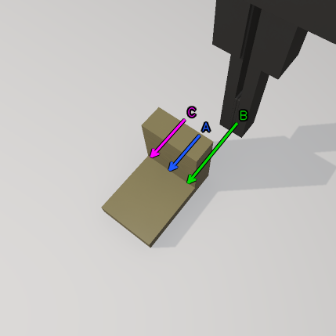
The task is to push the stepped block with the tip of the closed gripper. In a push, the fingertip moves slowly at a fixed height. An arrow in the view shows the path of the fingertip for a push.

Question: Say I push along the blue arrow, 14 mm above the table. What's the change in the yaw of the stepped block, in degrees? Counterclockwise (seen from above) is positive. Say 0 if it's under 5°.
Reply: 0
